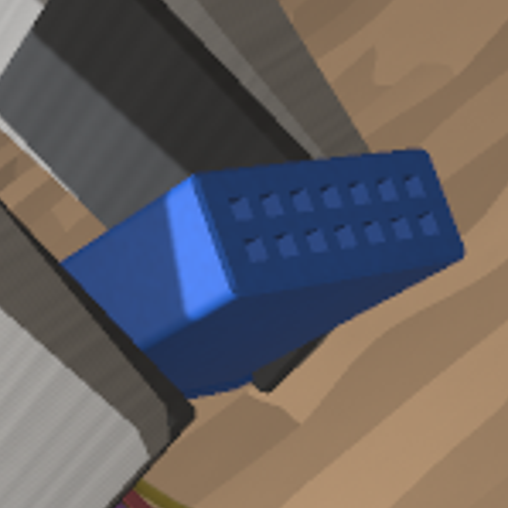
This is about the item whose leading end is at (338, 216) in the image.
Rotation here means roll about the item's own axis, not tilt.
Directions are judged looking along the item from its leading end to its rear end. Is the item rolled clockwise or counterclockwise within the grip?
clockwise
